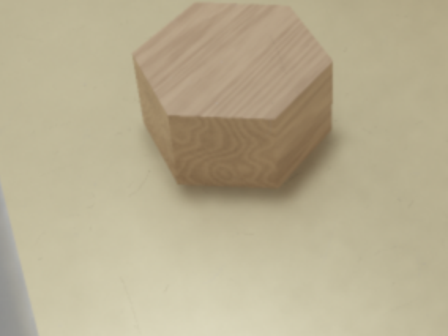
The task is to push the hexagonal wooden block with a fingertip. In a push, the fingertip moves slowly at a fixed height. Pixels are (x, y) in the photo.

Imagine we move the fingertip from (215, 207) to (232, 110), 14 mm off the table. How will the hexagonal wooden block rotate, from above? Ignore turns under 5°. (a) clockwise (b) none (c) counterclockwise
b
